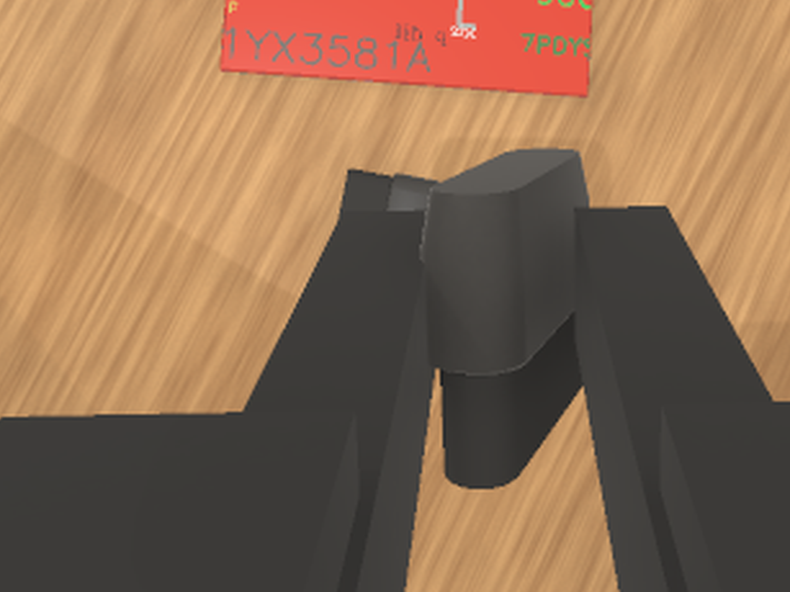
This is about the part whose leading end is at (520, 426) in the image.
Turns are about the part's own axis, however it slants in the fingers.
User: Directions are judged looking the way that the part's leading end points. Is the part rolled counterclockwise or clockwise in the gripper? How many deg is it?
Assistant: 19 degrees clockwise
